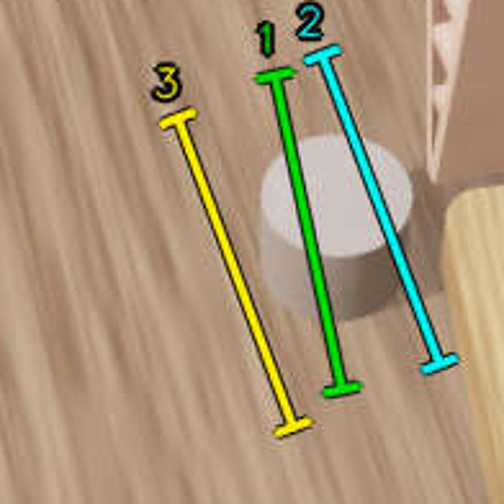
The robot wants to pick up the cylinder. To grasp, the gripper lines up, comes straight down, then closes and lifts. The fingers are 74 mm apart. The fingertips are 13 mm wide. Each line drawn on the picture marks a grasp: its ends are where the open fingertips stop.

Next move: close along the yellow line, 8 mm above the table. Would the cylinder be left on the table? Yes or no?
Yes
